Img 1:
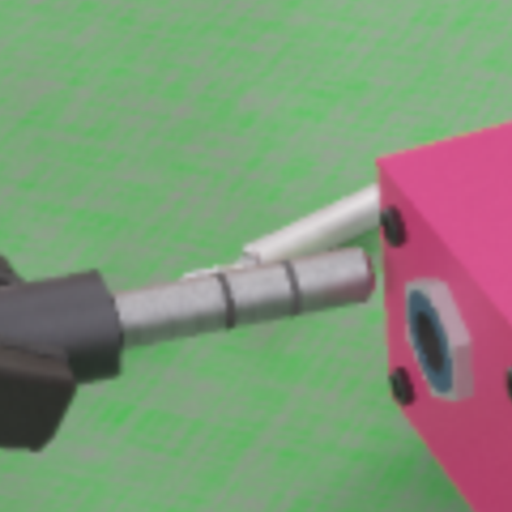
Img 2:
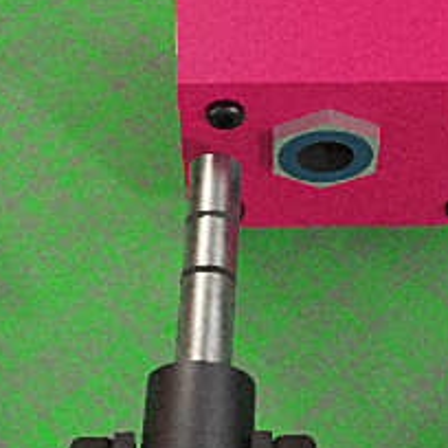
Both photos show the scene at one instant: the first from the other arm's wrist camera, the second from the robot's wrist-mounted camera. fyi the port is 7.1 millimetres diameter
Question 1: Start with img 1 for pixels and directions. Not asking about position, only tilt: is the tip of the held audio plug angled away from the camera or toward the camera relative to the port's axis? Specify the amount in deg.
0°

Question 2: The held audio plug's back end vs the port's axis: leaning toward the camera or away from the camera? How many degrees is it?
0°

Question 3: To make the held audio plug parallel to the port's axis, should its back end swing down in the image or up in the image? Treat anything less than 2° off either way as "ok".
Down

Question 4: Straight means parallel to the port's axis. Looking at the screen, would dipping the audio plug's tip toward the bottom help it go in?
No

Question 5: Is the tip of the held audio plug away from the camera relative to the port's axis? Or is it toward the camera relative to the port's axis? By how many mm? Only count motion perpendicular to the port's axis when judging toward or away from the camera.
Away, 9.7 mm

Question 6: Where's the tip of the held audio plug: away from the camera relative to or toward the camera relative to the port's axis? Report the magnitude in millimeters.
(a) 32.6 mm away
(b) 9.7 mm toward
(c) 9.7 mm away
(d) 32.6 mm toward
c

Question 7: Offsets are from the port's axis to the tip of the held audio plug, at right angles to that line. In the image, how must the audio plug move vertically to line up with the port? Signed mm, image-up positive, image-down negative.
-9.2 mm
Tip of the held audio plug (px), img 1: [368, 272]
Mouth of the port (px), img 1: [429, 342]
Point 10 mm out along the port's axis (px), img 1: [344, 368]
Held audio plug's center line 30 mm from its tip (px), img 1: [106, 323]
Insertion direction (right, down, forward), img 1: [0.90, -0.30, 0.32]
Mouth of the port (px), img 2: [325, 157]
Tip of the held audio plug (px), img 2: [216, 163]
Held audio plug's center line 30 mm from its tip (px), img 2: [201, 385]
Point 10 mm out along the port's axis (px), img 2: [328, 228]
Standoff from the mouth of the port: 1.4 mm
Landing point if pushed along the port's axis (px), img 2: [216, 153]
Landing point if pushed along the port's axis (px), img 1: [379, 269]
